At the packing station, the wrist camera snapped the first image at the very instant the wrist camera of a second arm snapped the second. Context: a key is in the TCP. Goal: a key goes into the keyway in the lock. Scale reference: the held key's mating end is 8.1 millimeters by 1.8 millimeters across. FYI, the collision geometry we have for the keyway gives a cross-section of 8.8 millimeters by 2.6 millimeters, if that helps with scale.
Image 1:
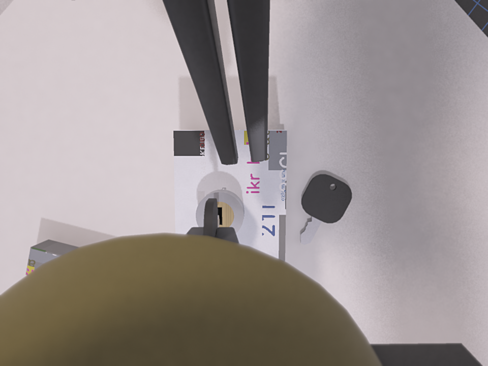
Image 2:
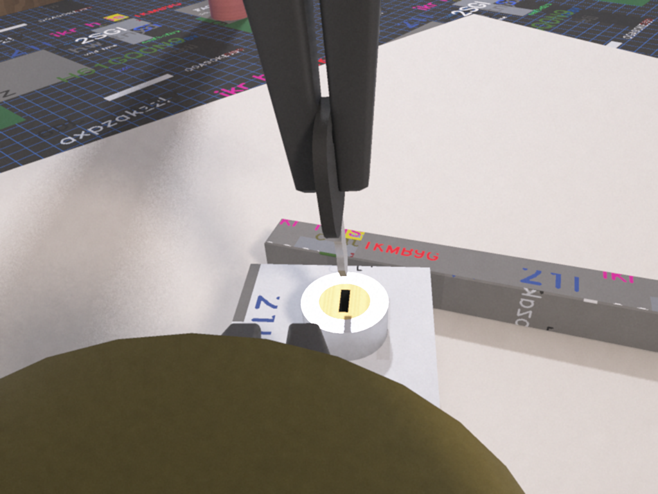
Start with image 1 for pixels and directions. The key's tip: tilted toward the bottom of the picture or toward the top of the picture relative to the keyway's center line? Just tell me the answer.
down
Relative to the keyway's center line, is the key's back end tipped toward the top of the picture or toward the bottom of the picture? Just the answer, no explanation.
up
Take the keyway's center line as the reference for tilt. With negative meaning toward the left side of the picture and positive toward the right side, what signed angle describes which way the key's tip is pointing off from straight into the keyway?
-3°
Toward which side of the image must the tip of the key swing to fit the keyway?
Right
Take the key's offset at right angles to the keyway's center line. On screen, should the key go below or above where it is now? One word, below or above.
above
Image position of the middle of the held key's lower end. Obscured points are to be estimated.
(217, 221)
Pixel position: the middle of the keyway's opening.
(219, 216)
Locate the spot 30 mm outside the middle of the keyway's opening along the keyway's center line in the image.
(211, 231)
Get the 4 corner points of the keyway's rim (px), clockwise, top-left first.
(216, 207), (222, 207), (222, 225), (216, 224)
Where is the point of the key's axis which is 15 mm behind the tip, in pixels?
(214, 228)
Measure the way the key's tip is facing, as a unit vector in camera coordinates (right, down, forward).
[-0.02, -0.06, 1.00]
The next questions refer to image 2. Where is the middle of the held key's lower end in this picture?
(343, 273)
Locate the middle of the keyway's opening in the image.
(344, 300)
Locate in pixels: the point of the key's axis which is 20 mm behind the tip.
(336, 211)
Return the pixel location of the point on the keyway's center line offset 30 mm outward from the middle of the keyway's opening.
(340, 207)
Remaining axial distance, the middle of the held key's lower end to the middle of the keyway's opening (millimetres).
9 mm
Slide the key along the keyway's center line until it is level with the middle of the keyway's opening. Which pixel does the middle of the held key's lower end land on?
(345, 298)
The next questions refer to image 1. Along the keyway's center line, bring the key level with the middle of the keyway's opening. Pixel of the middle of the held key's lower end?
(219, 218)
